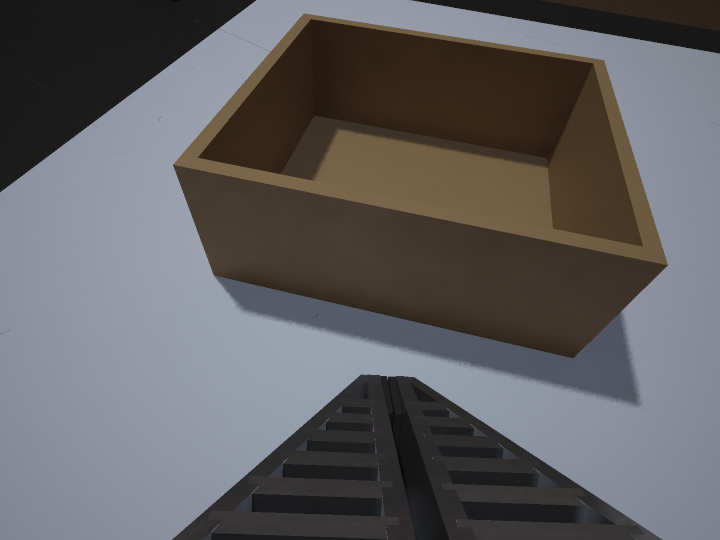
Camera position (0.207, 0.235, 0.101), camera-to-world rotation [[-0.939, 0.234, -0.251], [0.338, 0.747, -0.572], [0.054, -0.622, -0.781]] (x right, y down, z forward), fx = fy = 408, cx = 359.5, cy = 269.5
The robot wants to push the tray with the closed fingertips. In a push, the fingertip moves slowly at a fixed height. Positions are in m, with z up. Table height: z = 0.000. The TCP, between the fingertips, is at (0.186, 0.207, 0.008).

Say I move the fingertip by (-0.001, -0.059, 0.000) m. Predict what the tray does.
It slides, and turns clockwise by about 20° (seen from above).
